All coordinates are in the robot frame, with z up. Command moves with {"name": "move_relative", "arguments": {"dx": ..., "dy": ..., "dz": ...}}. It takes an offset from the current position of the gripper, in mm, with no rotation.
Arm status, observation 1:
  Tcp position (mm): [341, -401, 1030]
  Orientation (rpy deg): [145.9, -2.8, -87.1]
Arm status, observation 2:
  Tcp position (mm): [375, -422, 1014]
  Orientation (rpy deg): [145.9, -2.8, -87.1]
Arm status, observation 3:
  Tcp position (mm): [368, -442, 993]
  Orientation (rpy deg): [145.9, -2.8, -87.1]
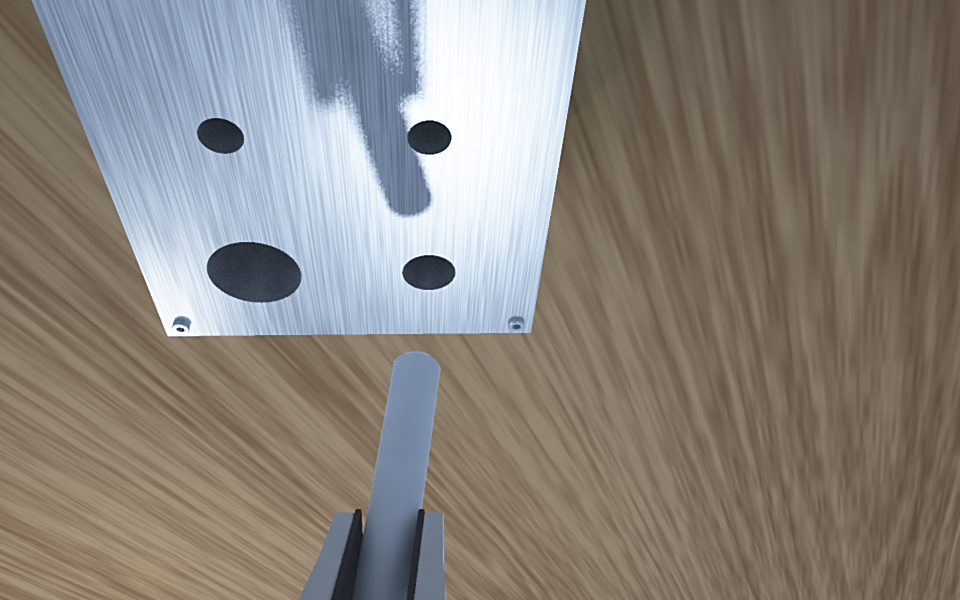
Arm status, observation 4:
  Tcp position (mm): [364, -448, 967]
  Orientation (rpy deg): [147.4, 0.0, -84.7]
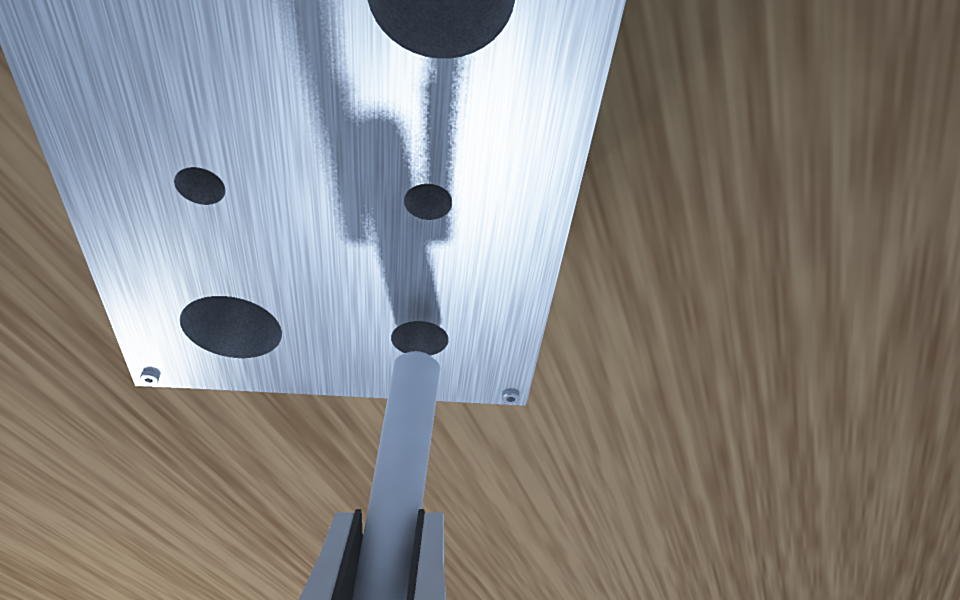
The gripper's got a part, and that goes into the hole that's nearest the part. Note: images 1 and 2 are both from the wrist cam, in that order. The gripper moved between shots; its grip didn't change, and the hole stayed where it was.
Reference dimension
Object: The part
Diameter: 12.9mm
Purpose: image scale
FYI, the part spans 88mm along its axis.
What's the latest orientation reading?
[147.4, 0.0, -84.7]

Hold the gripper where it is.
{"name": "move_relative", "arguments": {"dx": 0, "dy": 0, "dz": 0}}

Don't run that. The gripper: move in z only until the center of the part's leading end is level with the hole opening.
{"name": "move_relative", "arguments": {"dx": 0, "dy": 0, "dz": -8}}
